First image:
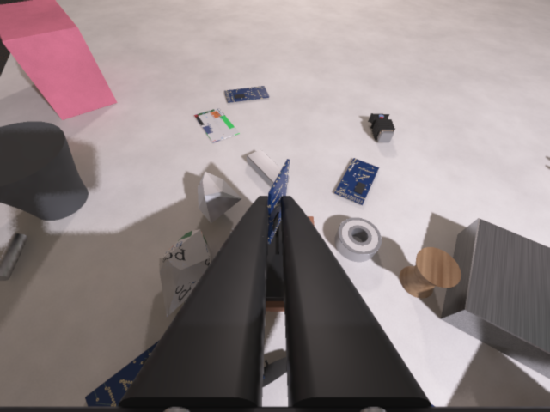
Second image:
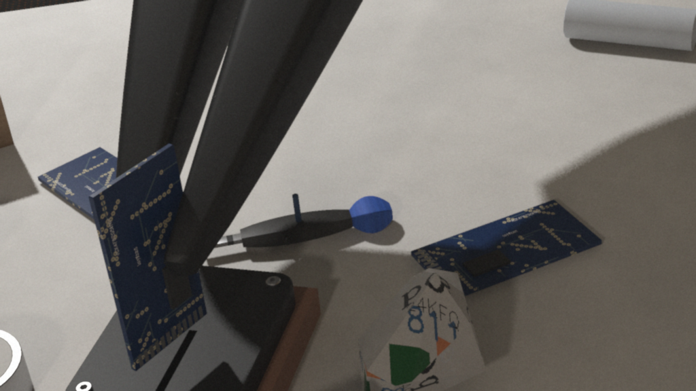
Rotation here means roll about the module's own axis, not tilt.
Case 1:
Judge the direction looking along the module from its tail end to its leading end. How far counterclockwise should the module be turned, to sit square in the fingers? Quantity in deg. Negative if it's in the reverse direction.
22

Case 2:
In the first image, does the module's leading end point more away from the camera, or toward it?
away

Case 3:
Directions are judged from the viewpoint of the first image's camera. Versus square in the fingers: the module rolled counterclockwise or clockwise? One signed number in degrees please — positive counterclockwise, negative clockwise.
-22
